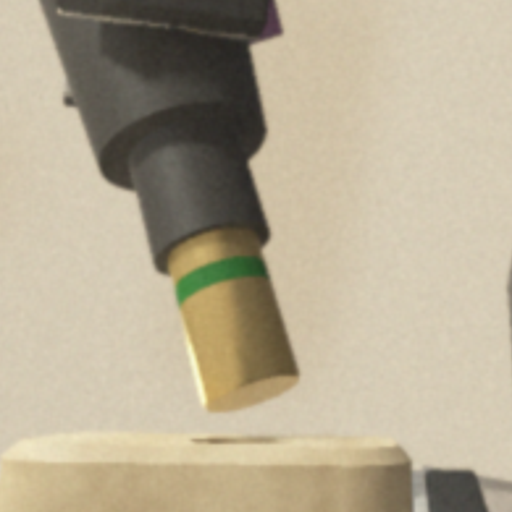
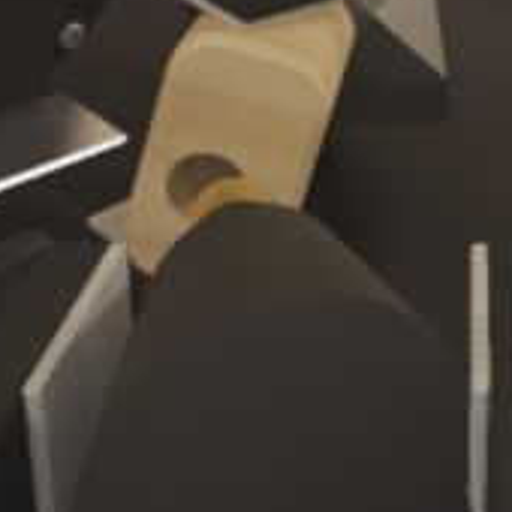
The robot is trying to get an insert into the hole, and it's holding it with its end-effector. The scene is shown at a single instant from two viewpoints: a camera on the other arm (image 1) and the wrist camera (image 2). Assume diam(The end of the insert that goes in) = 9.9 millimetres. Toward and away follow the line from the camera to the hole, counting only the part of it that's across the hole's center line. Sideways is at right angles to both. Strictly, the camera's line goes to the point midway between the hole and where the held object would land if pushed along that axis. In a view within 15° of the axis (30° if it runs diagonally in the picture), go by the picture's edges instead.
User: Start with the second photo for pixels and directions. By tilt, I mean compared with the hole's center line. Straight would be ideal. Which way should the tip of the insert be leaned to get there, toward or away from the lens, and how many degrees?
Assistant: Toward the lens, 22°

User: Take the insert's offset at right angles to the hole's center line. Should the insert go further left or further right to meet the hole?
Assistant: left
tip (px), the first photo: [253, 394]
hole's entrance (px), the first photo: [245, 440]
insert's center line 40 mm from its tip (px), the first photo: [164, 75]
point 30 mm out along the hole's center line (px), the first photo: [262, 134]
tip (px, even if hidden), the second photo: [231, 217]
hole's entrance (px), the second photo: [206, 189]
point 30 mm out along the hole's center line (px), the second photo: [123, 359]
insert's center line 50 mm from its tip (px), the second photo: [273, 412]
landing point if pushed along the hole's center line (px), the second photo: [239, 199]
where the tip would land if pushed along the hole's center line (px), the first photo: [251, 438]
